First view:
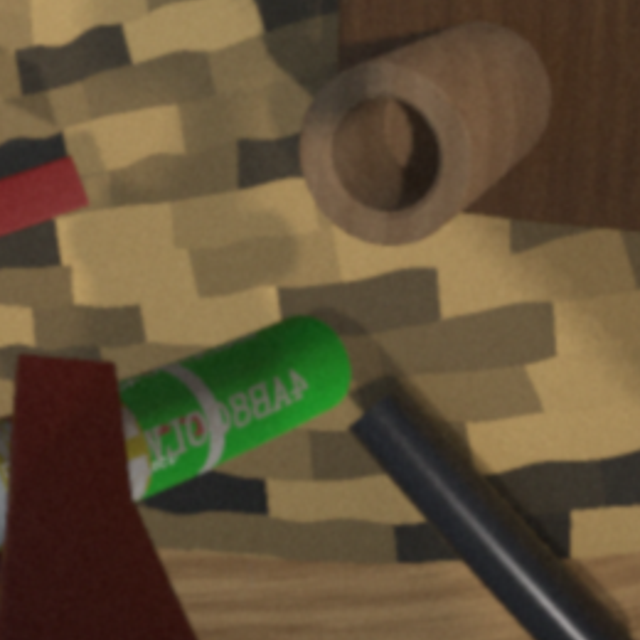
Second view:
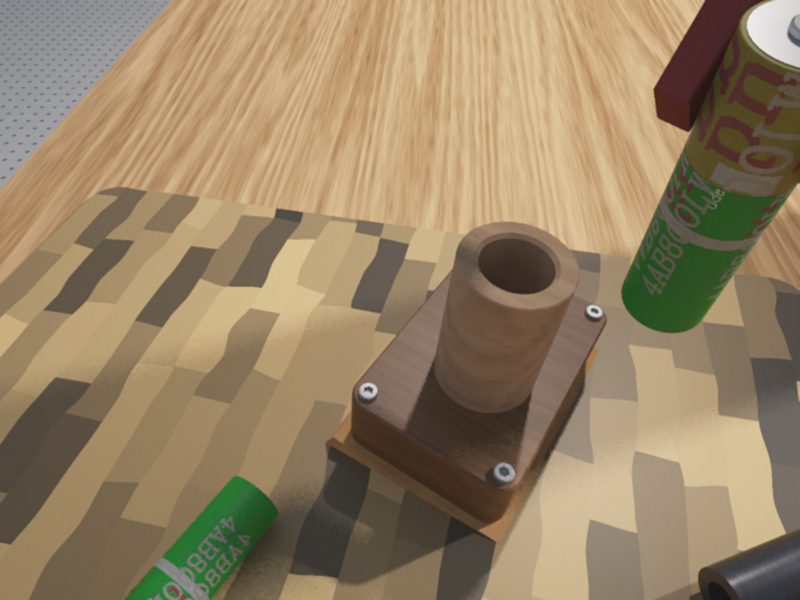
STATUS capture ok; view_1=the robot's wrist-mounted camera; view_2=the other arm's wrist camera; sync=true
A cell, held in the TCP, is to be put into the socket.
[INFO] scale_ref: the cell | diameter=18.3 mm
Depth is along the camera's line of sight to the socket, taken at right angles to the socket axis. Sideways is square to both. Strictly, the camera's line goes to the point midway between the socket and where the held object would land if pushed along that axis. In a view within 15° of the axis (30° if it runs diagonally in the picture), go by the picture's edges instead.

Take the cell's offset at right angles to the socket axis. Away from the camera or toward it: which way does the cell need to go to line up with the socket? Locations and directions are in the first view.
toward
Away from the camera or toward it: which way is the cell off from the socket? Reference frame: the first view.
away
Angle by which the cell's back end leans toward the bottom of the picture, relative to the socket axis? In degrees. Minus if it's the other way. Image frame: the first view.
-9
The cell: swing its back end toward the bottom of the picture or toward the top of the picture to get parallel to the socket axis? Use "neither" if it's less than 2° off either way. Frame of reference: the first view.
Down
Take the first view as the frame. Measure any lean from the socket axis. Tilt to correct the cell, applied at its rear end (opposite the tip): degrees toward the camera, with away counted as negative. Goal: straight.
7°
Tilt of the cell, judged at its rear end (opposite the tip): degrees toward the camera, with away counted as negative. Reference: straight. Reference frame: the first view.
-7°
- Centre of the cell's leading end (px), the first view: [309, 362]
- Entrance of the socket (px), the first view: [381, 157]
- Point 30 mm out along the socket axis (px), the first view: [292, 207]
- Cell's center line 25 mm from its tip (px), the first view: [202, 410]
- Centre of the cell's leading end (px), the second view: [662, 298]
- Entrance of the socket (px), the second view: [517, 262]
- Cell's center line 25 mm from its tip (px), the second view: [703, 226]
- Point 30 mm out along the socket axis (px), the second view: [547, 168]
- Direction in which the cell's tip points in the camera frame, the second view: [0.06, 0.55, 0.84]
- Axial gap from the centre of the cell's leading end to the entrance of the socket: 0.0133 m
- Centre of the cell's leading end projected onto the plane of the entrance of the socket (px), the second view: [640, 335]
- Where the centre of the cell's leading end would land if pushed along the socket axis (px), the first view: [346, 334]
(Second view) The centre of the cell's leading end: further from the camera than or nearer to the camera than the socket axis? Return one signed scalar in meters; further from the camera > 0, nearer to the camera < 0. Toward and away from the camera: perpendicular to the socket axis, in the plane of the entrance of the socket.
-0.0074
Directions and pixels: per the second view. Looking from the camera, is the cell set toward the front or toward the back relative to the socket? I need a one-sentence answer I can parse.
It is set toward the front.
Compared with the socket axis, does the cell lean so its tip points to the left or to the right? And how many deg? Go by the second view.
3° right
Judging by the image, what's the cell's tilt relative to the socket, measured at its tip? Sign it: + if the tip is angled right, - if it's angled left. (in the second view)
3°
